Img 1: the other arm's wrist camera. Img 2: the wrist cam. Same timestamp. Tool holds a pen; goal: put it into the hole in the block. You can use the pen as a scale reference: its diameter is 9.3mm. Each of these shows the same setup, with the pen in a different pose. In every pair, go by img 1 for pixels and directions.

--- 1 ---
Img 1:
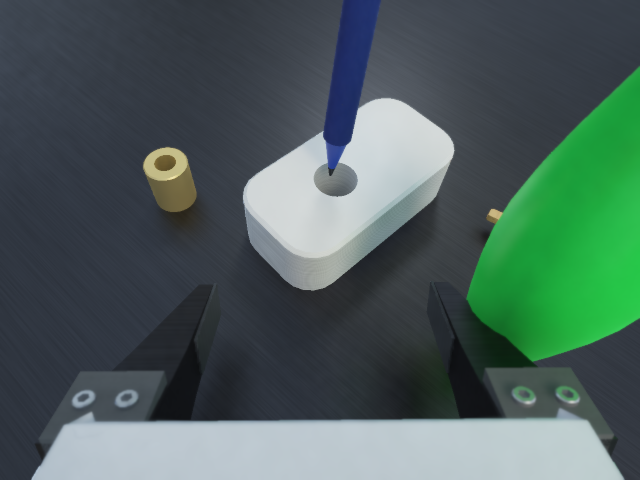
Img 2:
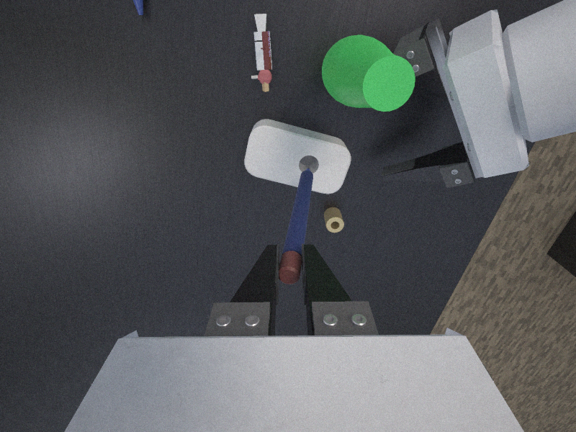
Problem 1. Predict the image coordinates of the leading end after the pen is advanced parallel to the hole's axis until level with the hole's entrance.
(330, 175)
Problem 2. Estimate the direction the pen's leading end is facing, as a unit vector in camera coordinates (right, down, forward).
[-0.11, 0.61, 0.78]
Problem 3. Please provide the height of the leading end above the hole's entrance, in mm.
0

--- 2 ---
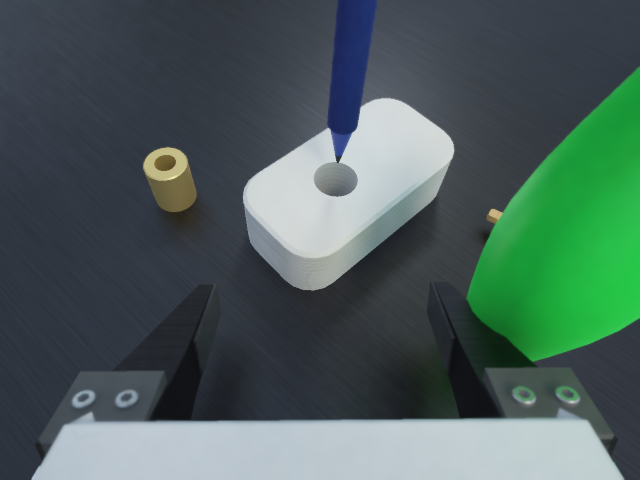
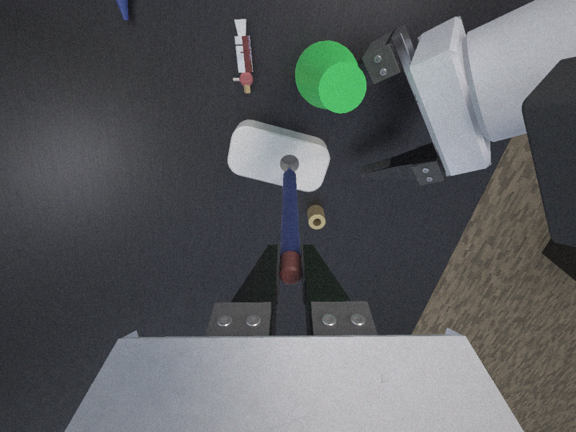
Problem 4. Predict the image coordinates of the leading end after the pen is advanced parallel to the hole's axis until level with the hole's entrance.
(335, 179)
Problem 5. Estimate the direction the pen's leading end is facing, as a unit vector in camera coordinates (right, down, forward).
[-0.05, 0.53, 0.85]
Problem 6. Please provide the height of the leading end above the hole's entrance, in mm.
9

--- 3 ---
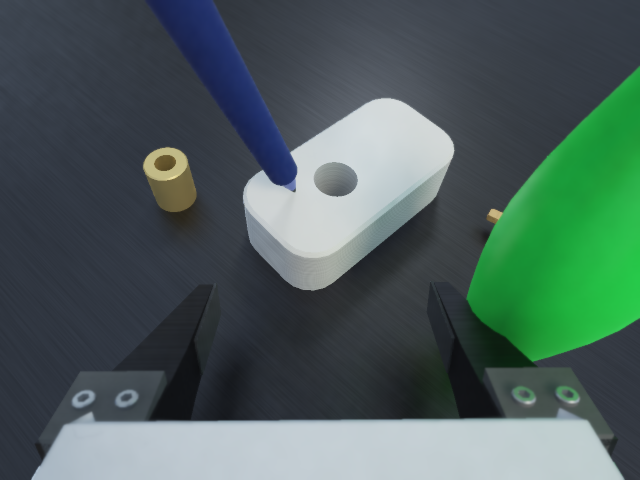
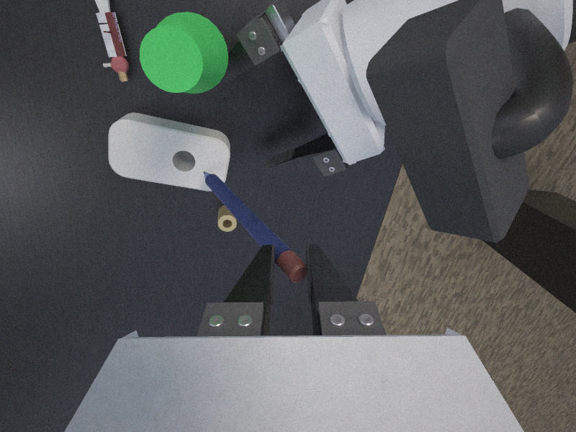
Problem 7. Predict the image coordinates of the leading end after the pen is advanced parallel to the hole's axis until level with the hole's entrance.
(294, 191)
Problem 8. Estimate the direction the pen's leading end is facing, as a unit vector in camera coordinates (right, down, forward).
[0.16, 0.25, 0.96]
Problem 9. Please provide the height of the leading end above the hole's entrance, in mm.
0
